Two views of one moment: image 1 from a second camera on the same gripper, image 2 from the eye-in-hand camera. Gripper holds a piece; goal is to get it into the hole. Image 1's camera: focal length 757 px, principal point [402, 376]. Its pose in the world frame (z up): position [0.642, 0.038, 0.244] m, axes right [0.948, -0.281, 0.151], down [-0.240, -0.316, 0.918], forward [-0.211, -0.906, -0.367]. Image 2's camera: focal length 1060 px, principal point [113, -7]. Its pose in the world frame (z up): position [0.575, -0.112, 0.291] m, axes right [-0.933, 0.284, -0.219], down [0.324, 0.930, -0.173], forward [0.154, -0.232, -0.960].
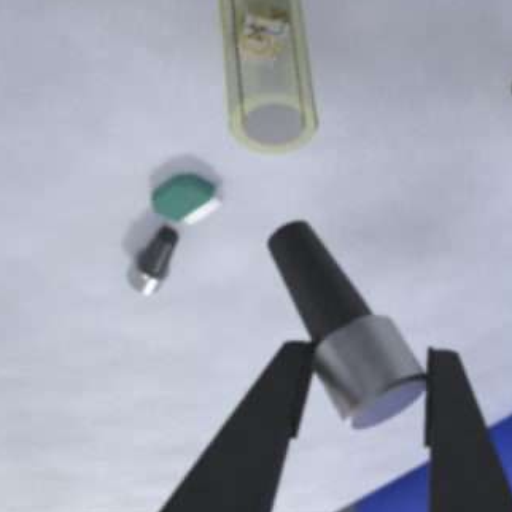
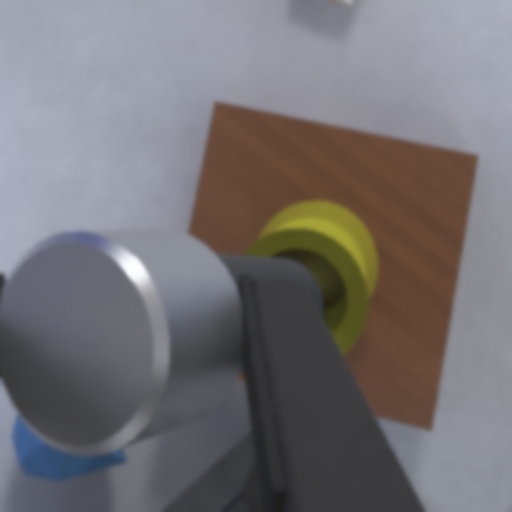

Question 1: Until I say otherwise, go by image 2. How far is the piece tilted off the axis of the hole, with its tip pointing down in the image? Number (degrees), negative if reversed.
1
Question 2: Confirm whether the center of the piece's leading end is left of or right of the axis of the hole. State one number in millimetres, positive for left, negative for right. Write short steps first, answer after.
Tip at [283, 302], hole at [298, 297]
Gap along the axis ≈ 29.9 mm
Pushed straight in, it lands at [295, 281]
Its miss has a component of 2.6 px left
Scale that way ≈ 6.53 px/mm
Offset = 2.6 / 6.53 = 0.4 mm
Final answer: 0.4
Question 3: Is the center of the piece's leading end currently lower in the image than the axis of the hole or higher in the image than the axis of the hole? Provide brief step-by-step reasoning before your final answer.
Tip at [283, 302], hole at [298, 297]
Gap along the axis ≈ 29.9 mm
Pushed straight in, it lands at [295, 281]
Its miss has a component of 15.1 px up in the image
Scale that way ≈ 6.67 px/mm
Offset = 15.1 / 6.67 = 2.3 mm
Final answer: higher
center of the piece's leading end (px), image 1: [288, 236]
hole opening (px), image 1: [274, 125]
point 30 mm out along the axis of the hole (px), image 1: [285, 232]
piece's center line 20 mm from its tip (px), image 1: [329, 306]
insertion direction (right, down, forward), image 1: [-0.15, -0.92, 0.37]
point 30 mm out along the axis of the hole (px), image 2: [286, 321]
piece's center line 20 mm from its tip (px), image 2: [208, 316]
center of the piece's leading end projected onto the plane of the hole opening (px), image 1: [277, 131]
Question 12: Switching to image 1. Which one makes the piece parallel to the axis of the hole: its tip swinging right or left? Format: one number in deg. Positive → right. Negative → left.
21
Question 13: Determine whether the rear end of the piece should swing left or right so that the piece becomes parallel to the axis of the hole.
left
